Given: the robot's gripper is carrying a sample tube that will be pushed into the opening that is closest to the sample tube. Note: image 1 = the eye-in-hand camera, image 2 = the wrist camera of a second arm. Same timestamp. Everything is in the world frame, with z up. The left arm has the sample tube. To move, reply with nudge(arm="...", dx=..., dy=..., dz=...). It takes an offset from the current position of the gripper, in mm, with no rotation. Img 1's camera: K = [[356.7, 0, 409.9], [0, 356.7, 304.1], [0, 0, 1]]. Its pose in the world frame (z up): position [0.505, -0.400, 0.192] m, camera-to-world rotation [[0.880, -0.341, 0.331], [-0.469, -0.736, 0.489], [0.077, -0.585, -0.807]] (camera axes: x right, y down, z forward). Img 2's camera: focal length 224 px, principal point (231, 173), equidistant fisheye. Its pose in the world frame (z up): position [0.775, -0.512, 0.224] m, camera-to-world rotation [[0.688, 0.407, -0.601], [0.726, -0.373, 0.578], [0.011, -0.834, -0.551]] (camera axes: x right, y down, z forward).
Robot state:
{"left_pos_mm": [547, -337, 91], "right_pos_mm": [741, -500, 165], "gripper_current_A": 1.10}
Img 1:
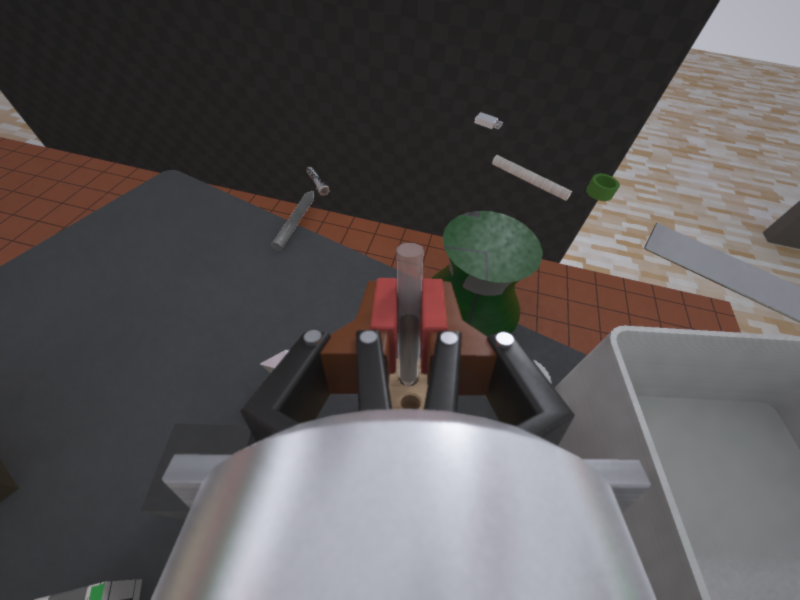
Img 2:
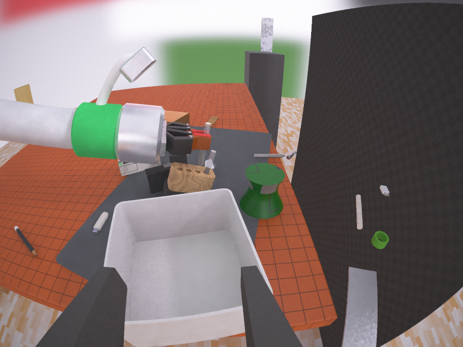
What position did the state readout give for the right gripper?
[741, -500, 165]
